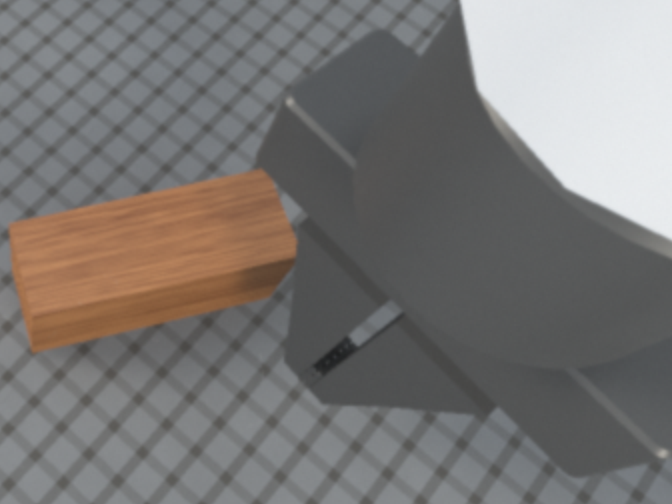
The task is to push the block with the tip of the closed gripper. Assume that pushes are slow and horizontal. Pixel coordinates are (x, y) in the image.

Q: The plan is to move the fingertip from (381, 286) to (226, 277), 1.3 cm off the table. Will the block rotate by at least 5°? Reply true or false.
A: false

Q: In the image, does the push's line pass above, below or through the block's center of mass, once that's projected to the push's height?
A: Through it

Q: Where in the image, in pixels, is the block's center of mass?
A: (146, 262)
